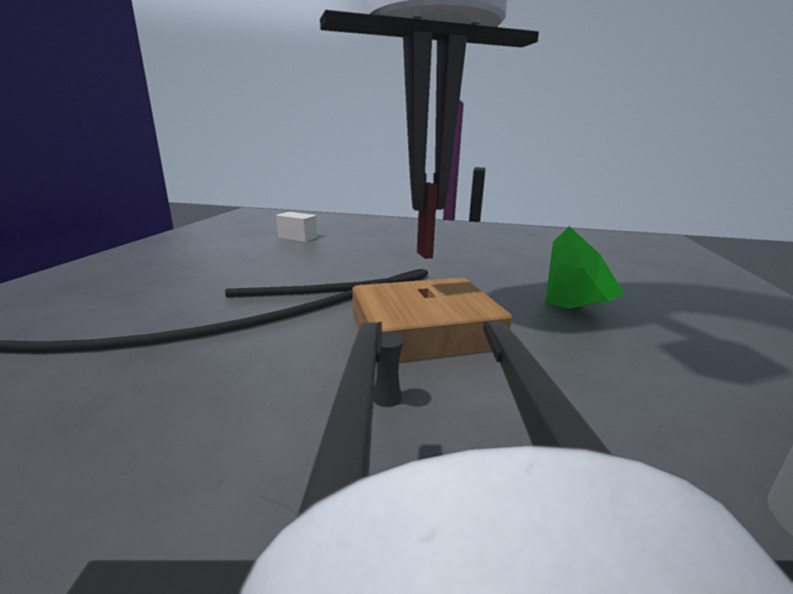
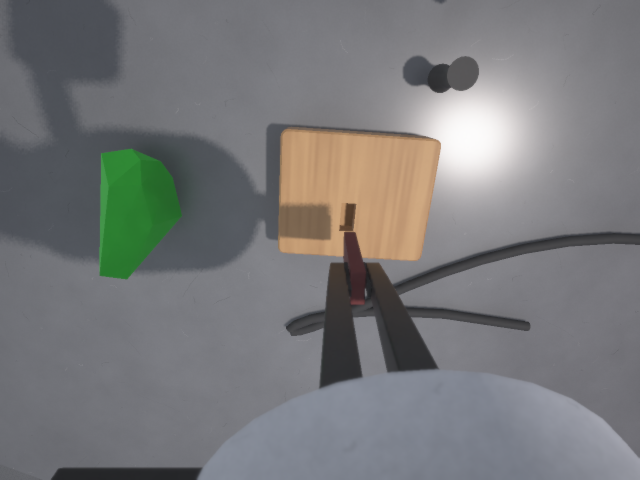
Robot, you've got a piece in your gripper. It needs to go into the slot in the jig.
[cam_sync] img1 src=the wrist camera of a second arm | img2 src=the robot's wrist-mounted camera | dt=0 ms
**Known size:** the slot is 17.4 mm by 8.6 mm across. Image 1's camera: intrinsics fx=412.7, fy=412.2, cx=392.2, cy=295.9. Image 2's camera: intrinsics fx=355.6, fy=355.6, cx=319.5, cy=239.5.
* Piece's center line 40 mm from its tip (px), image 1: [427, 196]
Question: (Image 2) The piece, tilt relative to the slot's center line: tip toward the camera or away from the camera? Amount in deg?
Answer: 0.0 deg
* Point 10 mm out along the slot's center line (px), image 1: [427, 279]
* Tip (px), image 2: [349, 244]
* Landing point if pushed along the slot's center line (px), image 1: [422, 289]
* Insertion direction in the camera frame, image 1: [-0.02, 0.93, 0.38]
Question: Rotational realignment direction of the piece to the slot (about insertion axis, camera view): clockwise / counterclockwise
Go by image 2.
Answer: clockwise
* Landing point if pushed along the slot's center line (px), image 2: [346, 229]
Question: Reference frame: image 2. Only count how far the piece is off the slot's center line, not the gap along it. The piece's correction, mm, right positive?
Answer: 2.2 mm
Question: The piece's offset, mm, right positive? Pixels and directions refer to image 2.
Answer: -2.2 mm
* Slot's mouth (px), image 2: [347, 217]
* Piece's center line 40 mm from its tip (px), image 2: [355, 279]
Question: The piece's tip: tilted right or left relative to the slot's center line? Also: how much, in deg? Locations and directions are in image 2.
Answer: 0.0 deg
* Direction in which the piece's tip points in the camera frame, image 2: [0.01, -0.36, 0.93]
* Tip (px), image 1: [424, 255]
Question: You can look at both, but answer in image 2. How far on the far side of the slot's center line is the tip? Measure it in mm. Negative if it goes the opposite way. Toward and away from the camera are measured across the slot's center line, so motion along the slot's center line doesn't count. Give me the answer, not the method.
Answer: +7.3
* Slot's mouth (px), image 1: [426, 293]
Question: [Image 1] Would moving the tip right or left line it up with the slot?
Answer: Right
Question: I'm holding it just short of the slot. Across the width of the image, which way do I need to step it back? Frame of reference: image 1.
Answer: To the right.
